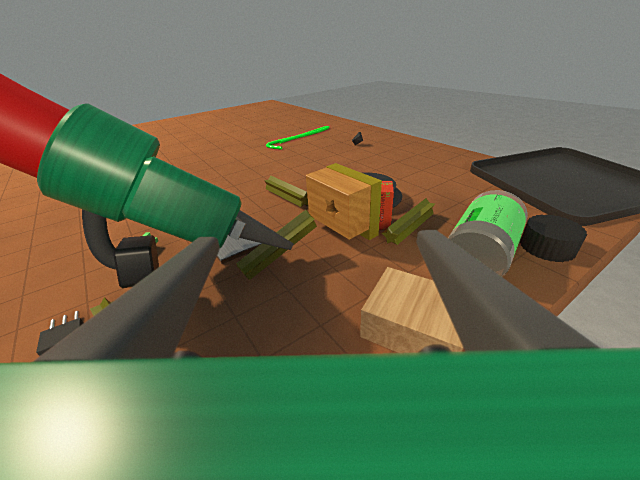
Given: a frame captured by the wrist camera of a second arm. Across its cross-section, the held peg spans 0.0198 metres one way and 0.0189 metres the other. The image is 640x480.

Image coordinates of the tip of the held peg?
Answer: (310, 217)
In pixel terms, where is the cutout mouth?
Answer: (331, 208)
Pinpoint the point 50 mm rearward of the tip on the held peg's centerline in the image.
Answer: (267, 250)
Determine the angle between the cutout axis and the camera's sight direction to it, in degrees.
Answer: 56°
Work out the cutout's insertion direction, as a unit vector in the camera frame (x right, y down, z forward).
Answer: [0.78, -0.39, 0.49]
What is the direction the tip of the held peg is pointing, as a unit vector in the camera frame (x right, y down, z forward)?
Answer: [0.76, -0.62, 0.21]
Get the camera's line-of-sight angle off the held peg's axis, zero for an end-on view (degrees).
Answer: 77°
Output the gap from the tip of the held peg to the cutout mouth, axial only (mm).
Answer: 25.1 mm
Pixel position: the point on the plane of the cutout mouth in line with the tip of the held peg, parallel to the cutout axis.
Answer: (331, 208)
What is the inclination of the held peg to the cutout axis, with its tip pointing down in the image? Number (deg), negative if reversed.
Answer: -14
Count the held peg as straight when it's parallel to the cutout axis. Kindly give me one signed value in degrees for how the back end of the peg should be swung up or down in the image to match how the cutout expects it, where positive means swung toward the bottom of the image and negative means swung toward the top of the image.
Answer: -14°
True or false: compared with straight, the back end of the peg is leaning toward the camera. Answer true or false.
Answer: false
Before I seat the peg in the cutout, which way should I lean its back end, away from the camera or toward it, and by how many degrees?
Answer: Toward the camera, by 16 degrees.
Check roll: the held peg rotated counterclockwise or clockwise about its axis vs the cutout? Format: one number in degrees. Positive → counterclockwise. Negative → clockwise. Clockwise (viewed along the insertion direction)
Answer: 20
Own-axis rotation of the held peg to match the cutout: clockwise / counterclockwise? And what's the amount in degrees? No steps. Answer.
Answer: clockwise, 20°
